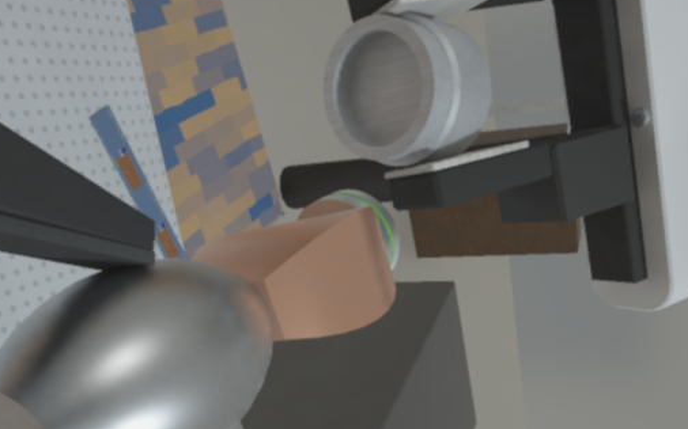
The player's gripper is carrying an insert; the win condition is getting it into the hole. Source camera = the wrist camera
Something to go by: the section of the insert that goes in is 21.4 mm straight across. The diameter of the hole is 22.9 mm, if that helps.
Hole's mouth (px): (375, 90)
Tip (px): (357, 237)
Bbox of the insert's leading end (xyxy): [317, 191, 398, 280]
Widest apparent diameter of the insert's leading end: 93 px
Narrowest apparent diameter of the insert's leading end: 77 px
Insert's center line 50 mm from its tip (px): (208, 330)
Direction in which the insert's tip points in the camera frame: [0.42, -0.43, 0.80]
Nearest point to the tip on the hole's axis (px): (360, 88)

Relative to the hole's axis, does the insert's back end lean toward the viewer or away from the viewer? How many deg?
Toward, 8 degrees

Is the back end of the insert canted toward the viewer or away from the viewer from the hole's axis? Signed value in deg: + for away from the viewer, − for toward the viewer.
-8

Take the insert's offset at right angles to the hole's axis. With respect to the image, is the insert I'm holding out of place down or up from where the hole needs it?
down

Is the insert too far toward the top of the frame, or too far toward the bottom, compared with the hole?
Too far toward the bottom

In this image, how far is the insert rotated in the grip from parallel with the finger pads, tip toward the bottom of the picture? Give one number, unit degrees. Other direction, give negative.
-29

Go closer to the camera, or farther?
Closer.

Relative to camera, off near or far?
Far

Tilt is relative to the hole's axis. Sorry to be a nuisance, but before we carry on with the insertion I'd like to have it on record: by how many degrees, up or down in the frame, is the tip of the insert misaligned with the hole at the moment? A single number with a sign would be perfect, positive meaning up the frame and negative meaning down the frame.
+10°

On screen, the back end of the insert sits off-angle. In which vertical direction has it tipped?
Down
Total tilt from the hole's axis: 12 degrees
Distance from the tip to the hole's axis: 30.4 mm
